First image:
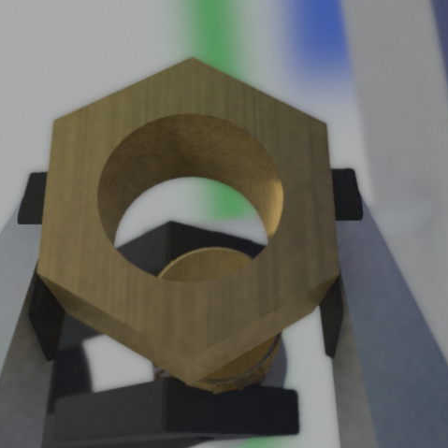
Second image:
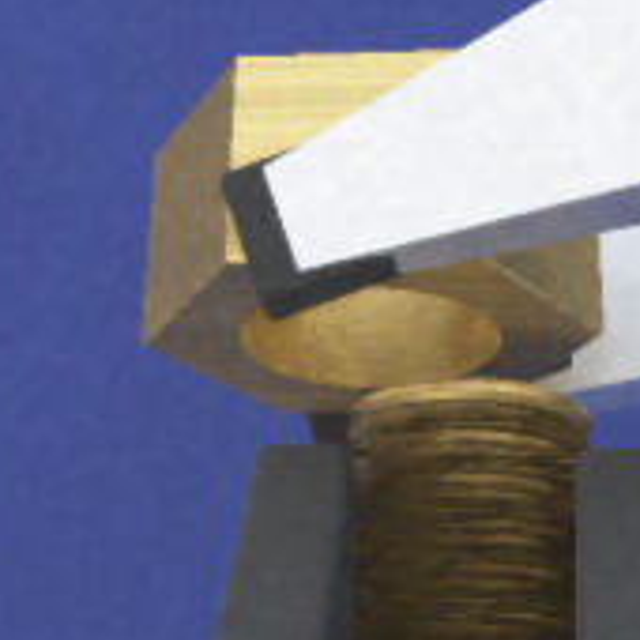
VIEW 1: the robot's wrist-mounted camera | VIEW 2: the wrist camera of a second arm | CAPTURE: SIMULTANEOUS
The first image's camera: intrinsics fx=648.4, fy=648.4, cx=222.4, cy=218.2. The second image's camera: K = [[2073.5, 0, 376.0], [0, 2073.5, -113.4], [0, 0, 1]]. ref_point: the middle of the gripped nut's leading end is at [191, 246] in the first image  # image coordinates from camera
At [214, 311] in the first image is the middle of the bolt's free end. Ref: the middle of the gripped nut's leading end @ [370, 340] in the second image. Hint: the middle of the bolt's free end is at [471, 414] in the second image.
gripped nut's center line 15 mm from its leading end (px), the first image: [190, 200]

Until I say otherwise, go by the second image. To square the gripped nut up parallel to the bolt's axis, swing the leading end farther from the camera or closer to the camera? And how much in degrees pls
farther, 3°

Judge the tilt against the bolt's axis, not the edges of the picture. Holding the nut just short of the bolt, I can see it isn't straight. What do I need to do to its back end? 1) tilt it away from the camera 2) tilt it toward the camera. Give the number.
2

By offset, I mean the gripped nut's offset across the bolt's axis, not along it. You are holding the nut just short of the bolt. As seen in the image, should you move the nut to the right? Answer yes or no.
Yes

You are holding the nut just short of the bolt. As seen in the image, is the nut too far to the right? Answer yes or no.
No
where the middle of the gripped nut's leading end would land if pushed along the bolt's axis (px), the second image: [368, 401]
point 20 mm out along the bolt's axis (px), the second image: [474, 179]
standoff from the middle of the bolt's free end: 4.9 mm
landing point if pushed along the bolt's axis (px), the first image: [193, 257]
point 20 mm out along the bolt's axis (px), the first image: [210, 270]
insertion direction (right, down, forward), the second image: [-0.04, 0.85, -0.52]

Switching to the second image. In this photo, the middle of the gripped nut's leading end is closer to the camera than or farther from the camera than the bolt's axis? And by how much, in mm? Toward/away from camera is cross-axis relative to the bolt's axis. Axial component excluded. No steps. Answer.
closer, 2.4 mm

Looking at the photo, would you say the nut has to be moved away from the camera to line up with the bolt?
Yes
